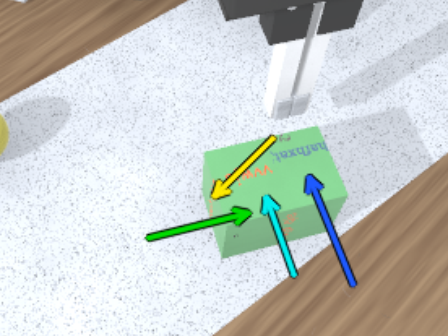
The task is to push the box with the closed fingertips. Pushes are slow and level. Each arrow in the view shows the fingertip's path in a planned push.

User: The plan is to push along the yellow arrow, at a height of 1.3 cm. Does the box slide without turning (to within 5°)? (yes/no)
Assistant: no
